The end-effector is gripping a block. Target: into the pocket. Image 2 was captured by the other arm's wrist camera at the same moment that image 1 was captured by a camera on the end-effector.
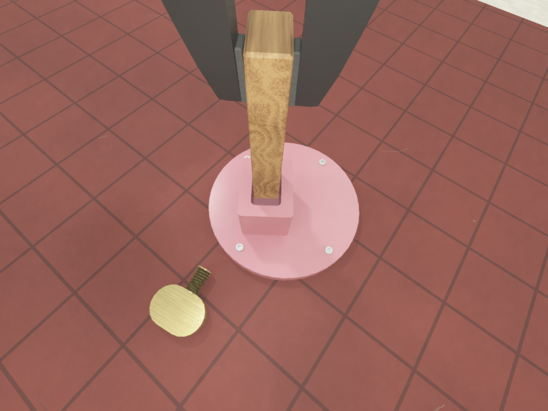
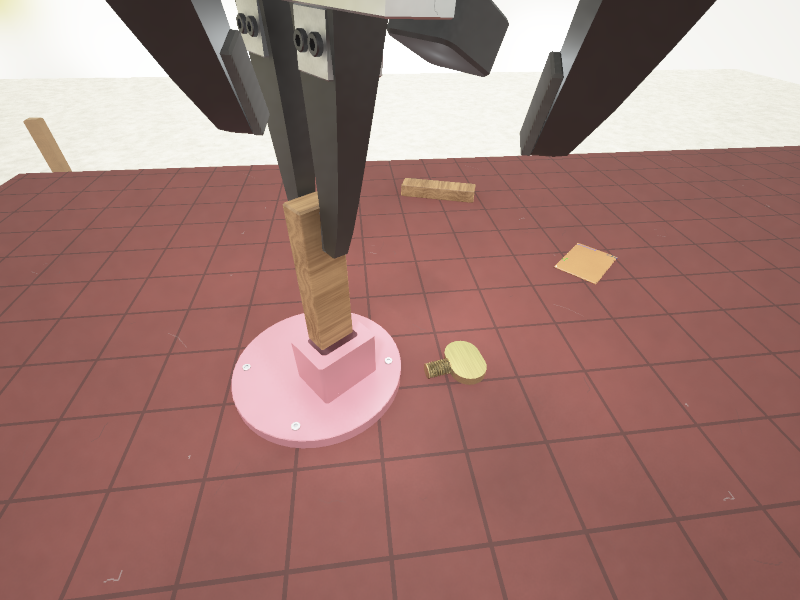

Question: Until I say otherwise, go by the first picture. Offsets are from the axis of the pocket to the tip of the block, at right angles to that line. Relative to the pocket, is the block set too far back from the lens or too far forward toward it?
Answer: Too far back from the lens, 0.9 mm.
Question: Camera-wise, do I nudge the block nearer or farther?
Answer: nearer
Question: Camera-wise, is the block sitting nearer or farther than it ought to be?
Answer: farther
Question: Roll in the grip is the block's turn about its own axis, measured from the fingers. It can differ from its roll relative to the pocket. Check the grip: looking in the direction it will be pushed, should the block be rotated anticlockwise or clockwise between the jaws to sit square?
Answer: It should be rotated clockwise between the jaws.
